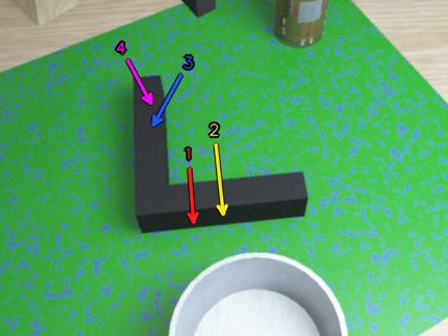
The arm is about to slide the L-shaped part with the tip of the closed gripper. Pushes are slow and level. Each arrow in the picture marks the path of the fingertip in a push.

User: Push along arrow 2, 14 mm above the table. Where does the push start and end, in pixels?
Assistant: From (215, 144) to (223, 214)

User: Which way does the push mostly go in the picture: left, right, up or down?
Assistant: down

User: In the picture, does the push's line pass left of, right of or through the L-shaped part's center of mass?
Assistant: Right of it

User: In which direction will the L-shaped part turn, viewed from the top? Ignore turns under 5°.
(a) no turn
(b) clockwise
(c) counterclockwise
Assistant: b
